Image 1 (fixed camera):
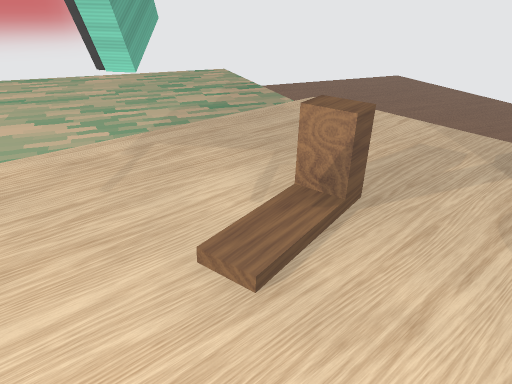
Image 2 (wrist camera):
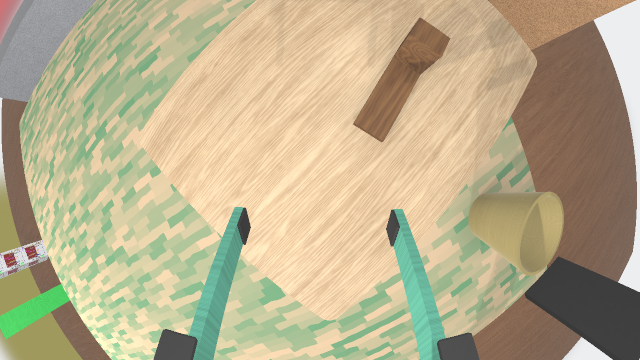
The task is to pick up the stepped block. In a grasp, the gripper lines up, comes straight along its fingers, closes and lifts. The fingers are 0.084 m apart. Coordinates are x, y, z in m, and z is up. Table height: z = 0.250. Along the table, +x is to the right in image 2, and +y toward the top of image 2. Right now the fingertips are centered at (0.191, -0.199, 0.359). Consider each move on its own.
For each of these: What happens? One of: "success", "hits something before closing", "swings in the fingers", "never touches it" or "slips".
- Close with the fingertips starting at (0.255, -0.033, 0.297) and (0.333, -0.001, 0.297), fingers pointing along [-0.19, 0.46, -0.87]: slips
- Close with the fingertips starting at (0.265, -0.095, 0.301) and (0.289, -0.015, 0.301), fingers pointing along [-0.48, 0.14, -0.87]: success
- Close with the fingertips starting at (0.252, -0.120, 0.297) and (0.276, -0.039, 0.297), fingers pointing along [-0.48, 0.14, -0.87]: hits something before closing
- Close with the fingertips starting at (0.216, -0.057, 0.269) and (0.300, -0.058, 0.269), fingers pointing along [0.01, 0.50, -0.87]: hits something before closing
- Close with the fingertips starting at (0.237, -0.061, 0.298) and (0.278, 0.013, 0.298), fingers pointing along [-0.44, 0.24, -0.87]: never touches it
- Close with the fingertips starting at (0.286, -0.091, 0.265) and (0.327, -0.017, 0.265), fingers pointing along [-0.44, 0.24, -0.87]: success
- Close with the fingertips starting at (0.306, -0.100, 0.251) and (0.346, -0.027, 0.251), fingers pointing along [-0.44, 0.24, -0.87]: hits something before closing
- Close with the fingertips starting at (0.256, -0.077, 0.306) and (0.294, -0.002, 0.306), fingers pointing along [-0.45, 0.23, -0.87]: success
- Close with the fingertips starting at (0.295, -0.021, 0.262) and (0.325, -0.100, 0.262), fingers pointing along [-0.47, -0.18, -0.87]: slips
